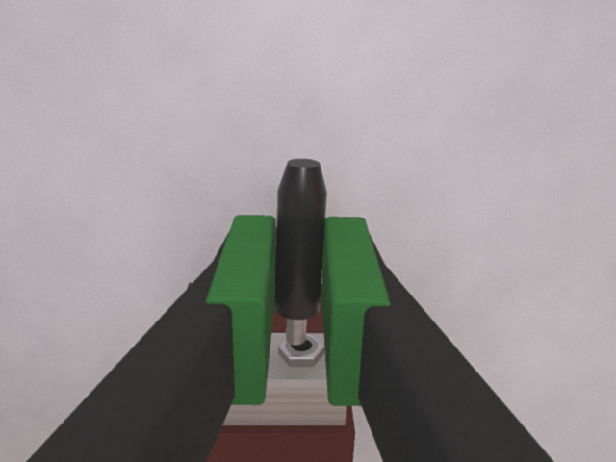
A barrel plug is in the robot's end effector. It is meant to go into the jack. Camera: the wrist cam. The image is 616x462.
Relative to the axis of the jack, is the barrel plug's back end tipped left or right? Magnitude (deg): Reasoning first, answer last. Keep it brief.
Tip at [295, 341]
50 mm back along its center line: [303, 168]
If it were straight, that would be at [298, 168]
The difference has a component of 4.9 px right
At about 4.19 px/mm, that's 4.9 / 4.19 = 1.2 mm
Its back end leans asin(1.2 / 50) = 1° that way, so its tip points left
So: Right, 1 degree
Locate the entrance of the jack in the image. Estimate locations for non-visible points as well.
[301, 345]
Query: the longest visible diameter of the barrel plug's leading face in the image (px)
14 px
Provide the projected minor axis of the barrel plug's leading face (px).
8 px
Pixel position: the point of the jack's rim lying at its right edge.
[312, 345]
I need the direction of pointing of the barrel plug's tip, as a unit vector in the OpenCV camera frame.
[-0.05, 0.91, 0.41]
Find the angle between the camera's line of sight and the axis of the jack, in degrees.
54 degrees
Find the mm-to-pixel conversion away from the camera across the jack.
2.1
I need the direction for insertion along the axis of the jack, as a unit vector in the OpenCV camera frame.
[-0.03, 0.91, 0.41]
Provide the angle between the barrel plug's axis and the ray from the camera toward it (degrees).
54 degrees
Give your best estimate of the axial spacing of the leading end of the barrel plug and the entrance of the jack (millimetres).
2.9 mm
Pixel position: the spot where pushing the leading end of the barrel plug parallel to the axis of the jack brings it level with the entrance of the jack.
[295, 349]
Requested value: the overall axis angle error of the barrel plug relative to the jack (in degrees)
1 degree
